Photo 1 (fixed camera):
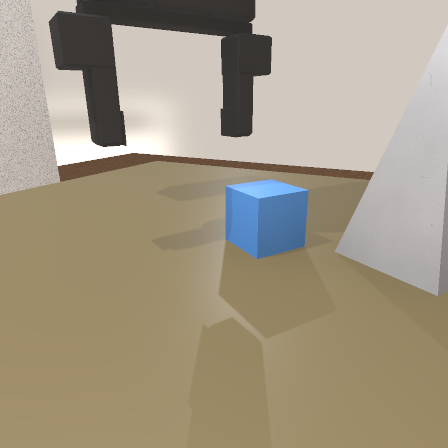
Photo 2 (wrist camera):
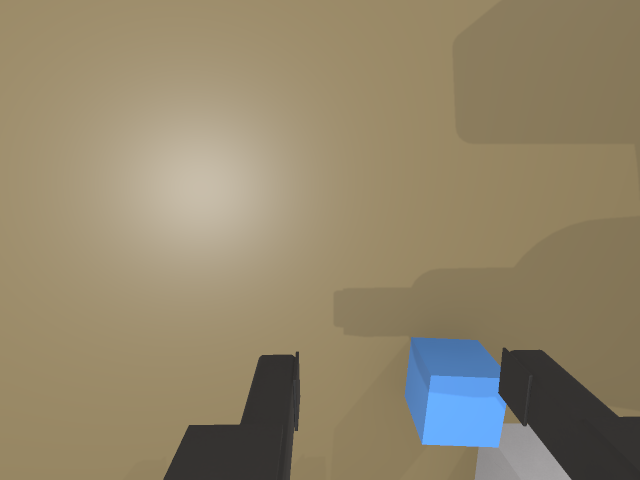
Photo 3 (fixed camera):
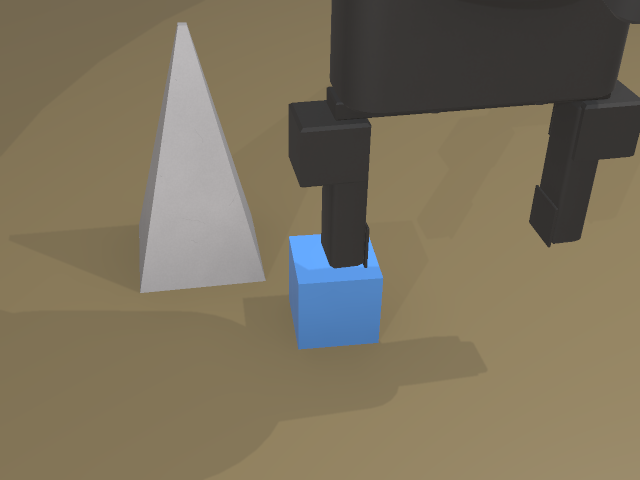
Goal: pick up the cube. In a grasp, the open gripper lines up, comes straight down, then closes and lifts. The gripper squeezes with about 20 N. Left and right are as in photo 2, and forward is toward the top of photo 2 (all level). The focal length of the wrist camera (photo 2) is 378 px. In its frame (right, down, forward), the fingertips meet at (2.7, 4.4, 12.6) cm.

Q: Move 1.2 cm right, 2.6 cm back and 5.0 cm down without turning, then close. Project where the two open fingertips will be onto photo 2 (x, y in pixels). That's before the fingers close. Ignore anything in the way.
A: (329, 363) and (468, 360)

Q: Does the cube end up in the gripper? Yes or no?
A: No

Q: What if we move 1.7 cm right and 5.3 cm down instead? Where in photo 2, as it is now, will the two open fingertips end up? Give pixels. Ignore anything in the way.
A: (341, 309) and (483, 307)

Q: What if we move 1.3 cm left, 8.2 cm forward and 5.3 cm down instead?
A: (271, 128) and (430, 125)
